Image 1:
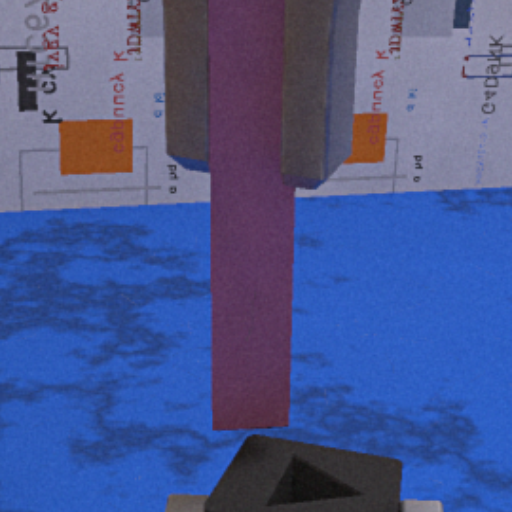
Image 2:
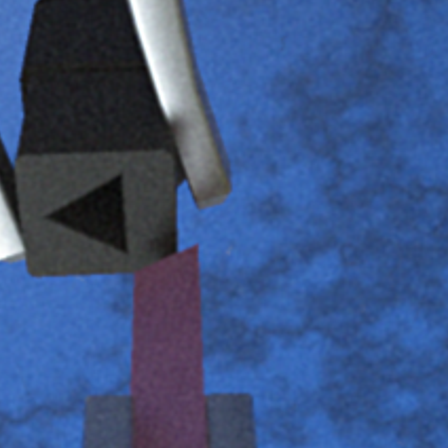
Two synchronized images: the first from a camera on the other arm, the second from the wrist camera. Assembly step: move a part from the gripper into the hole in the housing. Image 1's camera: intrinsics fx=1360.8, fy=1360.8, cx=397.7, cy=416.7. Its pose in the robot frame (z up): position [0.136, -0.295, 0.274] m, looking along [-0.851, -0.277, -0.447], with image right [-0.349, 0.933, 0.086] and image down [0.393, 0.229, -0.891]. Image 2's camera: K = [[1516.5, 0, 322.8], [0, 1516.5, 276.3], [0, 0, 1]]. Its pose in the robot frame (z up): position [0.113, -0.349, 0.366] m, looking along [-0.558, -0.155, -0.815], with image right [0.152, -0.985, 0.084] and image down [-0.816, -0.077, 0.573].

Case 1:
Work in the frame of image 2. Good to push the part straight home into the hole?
Not yet. Twist the part 5° anticlockwise, as seen from its back end. Move the part 10.7 mm to the left and 6.8 mm toward the viewer. Then push it straight in.
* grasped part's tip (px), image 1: (248, 419)
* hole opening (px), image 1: (306, 484)
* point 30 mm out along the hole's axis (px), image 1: (315, 261)
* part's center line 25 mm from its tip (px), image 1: (249, 241)
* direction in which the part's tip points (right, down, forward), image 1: [-0.06, 0.86, 0.51]
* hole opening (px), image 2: (98, 215)
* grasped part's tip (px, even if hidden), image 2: (175, 271)
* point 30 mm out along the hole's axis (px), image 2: (89, 337)
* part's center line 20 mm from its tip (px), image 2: (176, 351)
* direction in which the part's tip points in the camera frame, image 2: [-0.09, -0.51, 0.86]
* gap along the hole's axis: 3.1 mm
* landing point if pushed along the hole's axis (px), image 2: (175, 260)
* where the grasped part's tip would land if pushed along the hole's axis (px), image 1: (247, 440)
